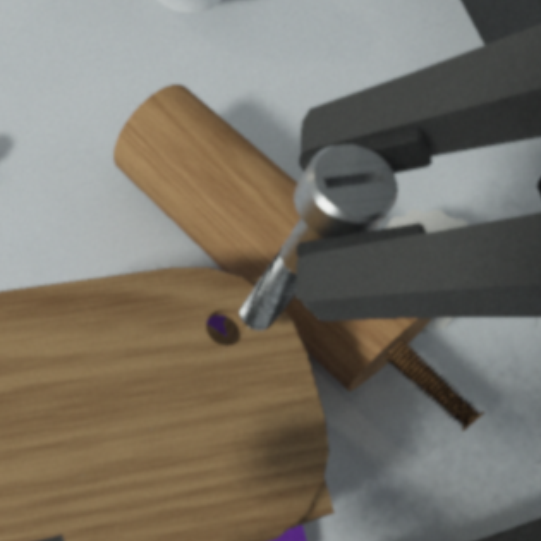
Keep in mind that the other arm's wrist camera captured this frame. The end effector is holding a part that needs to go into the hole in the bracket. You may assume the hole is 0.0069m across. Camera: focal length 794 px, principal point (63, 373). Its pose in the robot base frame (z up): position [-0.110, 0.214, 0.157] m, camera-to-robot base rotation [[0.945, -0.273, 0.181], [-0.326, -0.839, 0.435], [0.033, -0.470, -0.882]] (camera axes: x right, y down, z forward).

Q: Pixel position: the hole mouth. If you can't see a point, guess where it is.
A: (225, 327)
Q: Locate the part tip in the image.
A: (257, 315)
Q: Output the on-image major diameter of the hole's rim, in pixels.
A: 39 px
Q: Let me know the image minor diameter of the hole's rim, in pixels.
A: 35 px
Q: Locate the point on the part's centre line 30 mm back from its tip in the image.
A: (324, 222)
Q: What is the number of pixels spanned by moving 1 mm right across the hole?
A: 5.6
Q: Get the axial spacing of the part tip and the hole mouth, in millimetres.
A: 6.6 mm
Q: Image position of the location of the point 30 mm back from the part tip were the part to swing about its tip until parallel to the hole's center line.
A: (323, 230)
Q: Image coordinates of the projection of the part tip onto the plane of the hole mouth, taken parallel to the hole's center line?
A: (246, 329)
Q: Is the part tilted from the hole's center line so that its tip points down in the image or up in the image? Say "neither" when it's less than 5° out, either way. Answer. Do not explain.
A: neither
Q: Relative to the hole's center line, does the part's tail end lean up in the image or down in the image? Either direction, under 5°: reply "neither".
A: neither
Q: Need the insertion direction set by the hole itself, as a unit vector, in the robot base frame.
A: [0.03, 0.18, -0.98]
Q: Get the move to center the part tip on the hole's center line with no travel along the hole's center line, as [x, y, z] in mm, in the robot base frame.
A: [-3.4, 1.5, 0.2]
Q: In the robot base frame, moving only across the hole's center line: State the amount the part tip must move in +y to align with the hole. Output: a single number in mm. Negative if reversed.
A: 1.5
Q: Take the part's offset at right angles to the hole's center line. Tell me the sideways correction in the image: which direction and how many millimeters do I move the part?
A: Left, 3.7 mm
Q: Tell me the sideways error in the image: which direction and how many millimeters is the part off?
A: Right, 3.7 mm
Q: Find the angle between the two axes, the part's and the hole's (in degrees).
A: 2°
